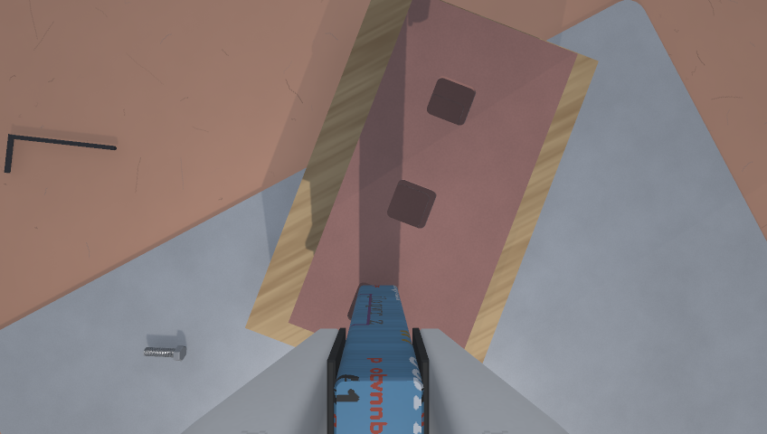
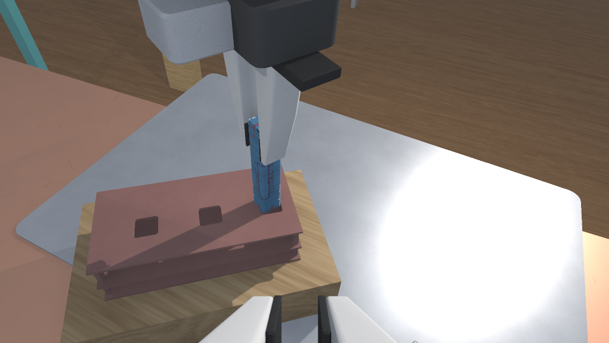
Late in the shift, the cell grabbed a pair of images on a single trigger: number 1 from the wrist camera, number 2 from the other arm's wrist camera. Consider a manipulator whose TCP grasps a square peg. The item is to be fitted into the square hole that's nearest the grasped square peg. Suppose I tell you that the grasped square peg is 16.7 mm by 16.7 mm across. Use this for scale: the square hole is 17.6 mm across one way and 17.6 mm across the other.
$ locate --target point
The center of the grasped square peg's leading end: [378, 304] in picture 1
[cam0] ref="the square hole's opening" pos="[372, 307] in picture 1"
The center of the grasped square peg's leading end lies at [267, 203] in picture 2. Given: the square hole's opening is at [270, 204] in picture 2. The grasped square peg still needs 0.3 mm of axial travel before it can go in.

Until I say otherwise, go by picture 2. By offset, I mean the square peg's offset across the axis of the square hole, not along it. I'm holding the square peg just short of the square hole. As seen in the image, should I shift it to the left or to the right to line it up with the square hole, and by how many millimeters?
To the right, 2.4 mm

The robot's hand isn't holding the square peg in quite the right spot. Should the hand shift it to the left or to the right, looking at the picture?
It should shift it to the right.

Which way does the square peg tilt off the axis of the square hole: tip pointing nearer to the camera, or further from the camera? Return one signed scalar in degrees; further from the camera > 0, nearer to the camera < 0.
-1

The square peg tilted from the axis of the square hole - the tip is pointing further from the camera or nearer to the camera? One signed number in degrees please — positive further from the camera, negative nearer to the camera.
-1

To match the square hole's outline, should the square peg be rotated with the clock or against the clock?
with

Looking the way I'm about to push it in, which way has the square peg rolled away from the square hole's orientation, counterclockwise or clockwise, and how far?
Counterclockwise, 21°.
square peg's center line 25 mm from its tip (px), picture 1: [378, 322]
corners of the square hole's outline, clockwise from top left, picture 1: [360, 280], [398, 295], [383, 333], [345, 318]
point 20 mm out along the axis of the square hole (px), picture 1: [370, 321]
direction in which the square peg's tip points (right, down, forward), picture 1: [-0.02, -0.01, 1.00]
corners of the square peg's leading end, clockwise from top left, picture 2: [253, 201], [270, 192], [280, 205], [263, 213]
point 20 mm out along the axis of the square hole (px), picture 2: [269, 188]
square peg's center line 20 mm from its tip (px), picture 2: [266, 186]
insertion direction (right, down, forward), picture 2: [-0.05, 0.69, 0.72]
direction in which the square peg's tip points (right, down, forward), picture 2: [-0.05, 0.70, 0.71]
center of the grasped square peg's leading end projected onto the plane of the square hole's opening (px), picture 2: [267, 203]
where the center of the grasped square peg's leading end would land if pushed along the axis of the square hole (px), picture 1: [378, 304]
